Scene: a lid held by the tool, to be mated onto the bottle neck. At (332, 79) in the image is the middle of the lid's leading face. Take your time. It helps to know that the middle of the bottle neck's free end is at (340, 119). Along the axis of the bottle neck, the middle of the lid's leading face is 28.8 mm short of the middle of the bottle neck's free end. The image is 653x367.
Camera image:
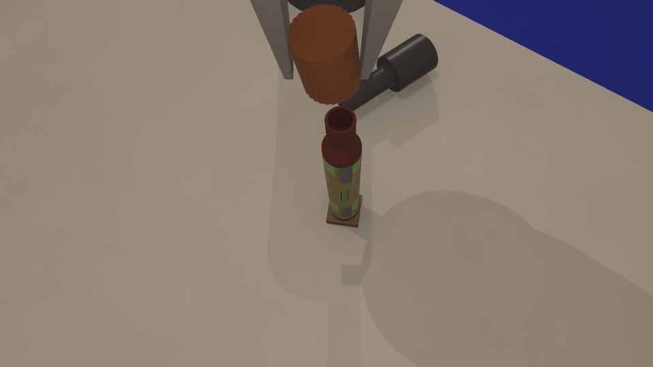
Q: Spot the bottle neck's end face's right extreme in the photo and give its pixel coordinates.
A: (356, 118)
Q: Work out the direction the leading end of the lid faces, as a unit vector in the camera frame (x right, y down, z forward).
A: [0.15, 0.32, 0.93]
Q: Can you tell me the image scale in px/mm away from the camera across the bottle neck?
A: 2.5
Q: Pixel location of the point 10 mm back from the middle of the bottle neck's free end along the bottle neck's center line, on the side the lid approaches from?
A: (339, 103)
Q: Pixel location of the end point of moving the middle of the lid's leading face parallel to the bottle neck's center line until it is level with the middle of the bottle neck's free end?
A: (335, 130)
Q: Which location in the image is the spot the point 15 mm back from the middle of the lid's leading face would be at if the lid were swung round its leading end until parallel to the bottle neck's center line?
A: (329, 41)
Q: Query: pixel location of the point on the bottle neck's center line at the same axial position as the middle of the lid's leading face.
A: (337, 66)
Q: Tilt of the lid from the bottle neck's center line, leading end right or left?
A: Right
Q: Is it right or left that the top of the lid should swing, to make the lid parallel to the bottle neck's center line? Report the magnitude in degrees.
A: Right, 6 deg
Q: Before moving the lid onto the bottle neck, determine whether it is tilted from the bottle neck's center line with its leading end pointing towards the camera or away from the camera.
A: Away
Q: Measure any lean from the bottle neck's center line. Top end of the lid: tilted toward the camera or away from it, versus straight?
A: Toward
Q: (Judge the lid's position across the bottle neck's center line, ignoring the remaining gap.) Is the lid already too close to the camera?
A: Yes
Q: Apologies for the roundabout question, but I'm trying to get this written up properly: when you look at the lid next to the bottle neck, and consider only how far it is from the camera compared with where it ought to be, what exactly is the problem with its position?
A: It's too close to the camera
